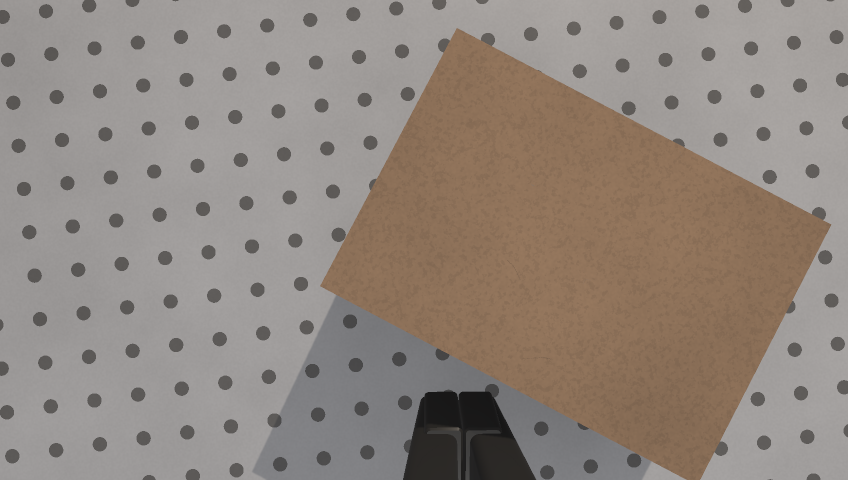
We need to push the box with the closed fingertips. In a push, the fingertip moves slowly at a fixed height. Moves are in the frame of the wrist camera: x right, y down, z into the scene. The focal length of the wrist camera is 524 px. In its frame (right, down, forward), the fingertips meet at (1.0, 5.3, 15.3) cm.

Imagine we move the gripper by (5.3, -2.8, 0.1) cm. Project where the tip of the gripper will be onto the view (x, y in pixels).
(638, 327)

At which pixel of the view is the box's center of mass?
(555, 254)

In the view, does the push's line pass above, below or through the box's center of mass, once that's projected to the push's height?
Below it

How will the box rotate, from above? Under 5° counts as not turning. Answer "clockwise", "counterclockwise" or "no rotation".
counterclockwise

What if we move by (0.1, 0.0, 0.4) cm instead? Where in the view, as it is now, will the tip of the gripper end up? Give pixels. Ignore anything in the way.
(461, 418)
